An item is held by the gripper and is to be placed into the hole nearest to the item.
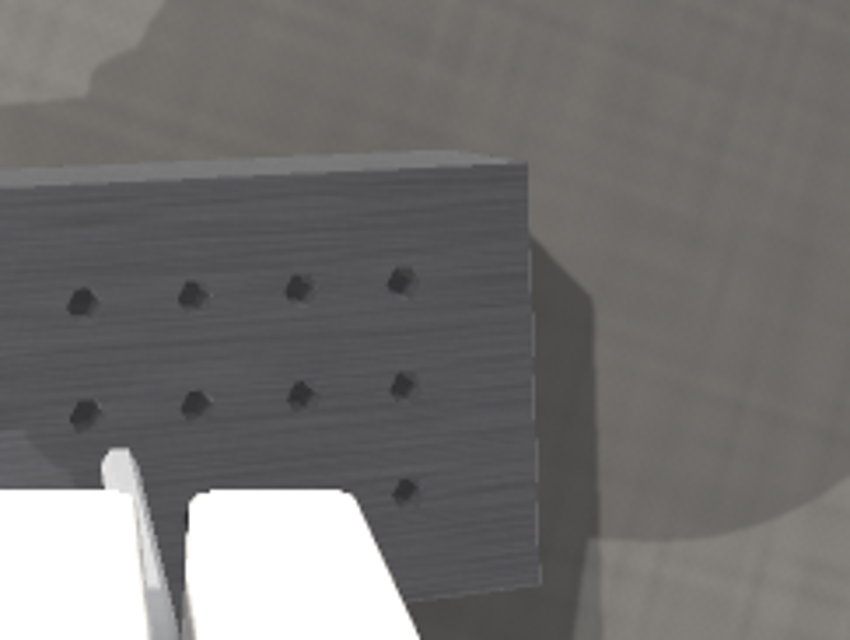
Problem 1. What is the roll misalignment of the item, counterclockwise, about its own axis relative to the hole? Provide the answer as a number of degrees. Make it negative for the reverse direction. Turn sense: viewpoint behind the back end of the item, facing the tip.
-1

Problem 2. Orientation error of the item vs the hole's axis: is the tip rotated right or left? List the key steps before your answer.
Tip at [119, 464]
20 mm back along its center line: [142, 576]
If it were straight, that would be at [204, 569]
The difference has a component of 60.0 px left
At about 14.5 px/mm, that's 60.0 / 14.5 = 4.1 mm
Its back end leans asin(4.1 / 20) = 12° that way, so its tip points right
So: Right
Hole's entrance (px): [88, 417]
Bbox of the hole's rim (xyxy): [69, 399, 105, 435]
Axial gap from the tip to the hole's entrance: 11.3 mm
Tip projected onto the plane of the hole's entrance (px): [84, 422]
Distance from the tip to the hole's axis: 0.5 mm
